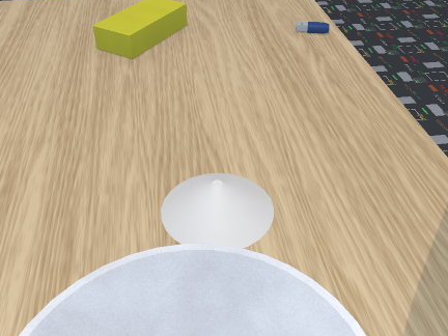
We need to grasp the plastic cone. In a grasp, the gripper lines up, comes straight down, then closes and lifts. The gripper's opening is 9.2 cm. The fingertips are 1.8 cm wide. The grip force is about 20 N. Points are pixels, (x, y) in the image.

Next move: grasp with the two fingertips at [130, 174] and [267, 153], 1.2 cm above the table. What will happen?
The fingers miss it, and close on air.
